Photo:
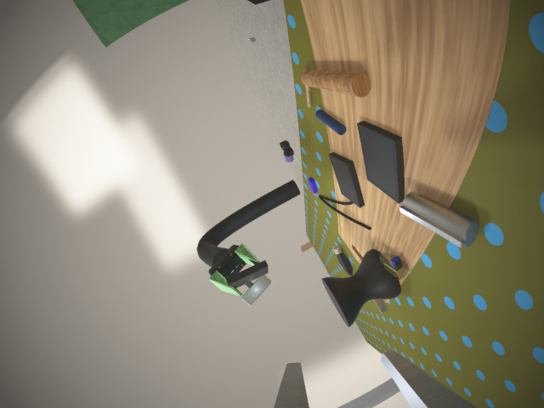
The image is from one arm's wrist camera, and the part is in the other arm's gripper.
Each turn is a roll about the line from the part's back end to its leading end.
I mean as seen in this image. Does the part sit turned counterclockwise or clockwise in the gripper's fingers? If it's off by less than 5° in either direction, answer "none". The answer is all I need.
Clockwise
